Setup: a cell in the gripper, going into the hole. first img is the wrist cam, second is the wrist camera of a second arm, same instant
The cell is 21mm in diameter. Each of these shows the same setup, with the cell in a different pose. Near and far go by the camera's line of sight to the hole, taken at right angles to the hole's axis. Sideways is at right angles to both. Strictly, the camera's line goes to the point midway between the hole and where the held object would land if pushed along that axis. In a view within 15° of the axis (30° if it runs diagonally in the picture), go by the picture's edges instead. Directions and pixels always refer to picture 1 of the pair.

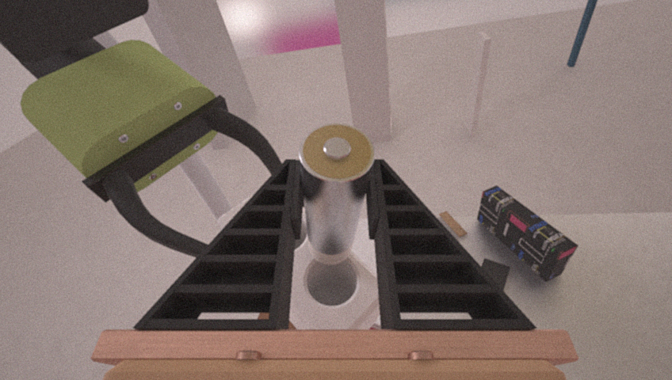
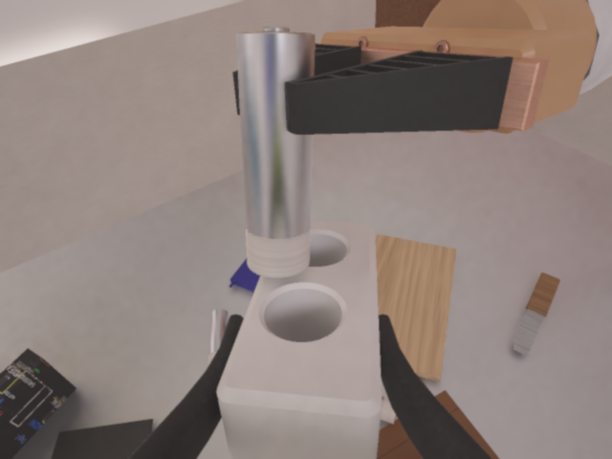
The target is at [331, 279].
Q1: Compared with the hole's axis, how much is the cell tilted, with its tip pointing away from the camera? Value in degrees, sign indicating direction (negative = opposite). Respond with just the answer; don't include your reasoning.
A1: 5

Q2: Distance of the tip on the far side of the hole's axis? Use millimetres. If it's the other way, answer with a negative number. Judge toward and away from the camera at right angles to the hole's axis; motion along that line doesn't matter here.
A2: 16.9

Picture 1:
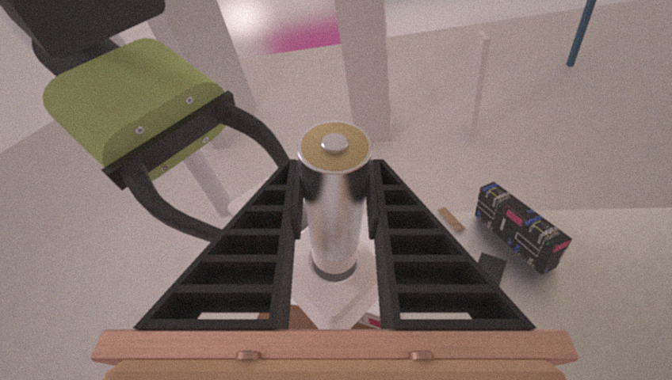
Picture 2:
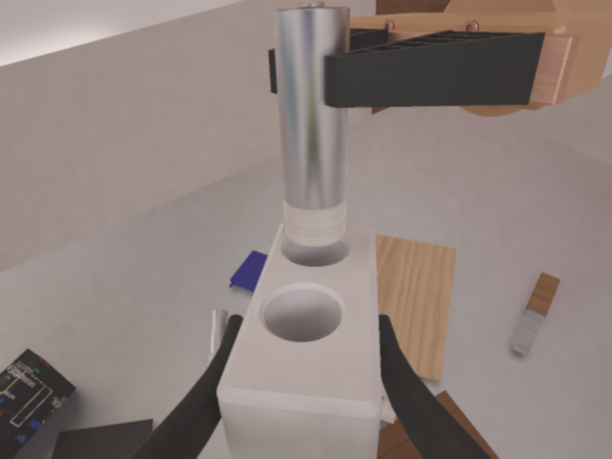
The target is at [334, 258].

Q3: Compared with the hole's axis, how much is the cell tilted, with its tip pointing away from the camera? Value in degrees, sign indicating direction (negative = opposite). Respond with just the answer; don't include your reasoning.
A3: 0

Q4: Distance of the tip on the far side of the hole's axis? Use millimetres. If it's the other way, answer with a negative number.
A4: 0.0

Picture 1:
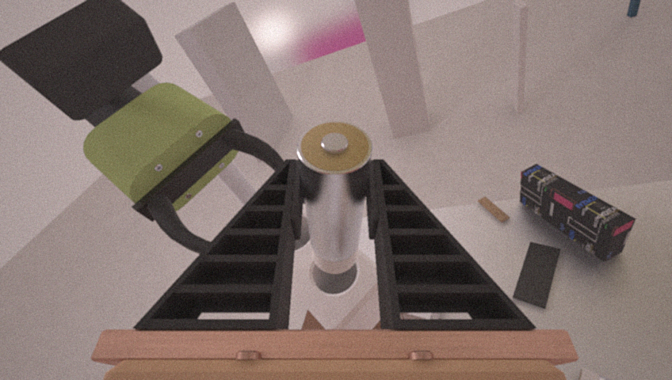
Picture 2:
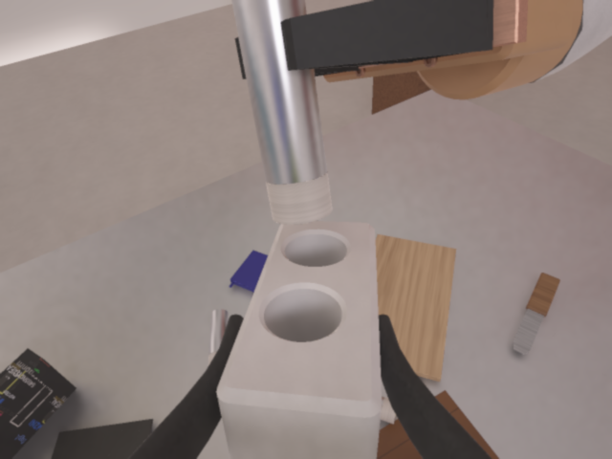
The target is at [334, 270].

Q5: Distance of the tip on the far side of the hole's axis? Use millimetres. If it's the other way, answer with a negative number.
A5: 1.9

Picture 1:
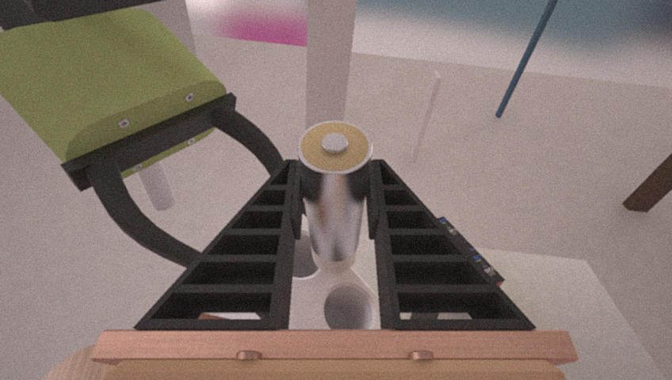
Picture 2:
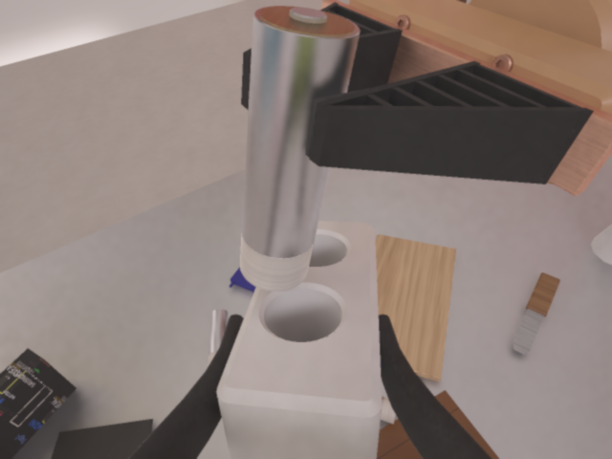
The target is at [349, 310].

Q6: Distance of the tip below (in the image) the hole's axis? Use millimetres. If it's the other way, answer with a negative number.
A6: -23.7

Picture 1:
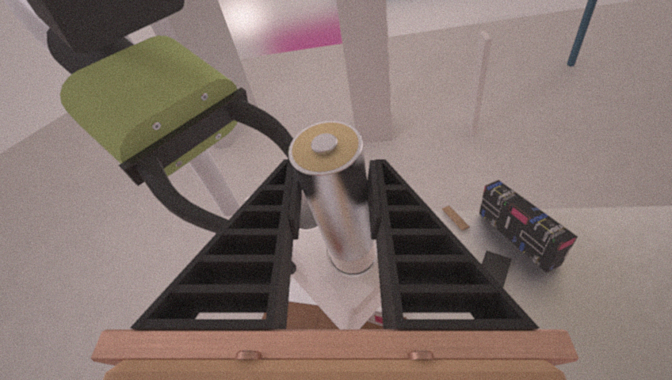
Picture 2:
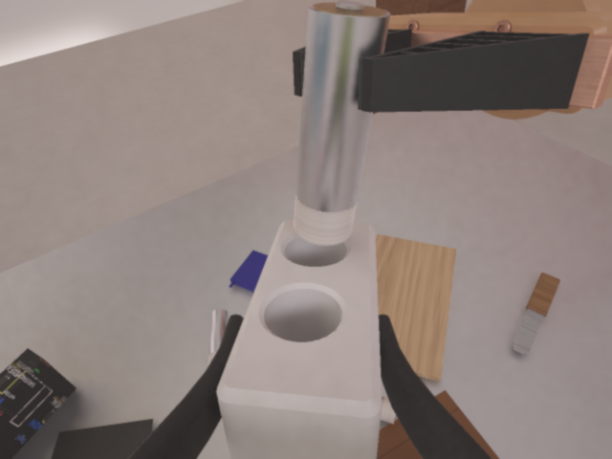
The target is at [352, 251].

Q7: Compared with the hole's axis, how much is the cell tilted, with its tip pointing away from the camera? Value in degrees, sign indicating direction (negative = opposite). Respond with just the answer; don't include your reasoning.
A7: 1

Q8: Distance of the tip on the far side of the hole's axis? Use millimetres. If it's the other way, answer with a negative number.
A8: -3.2
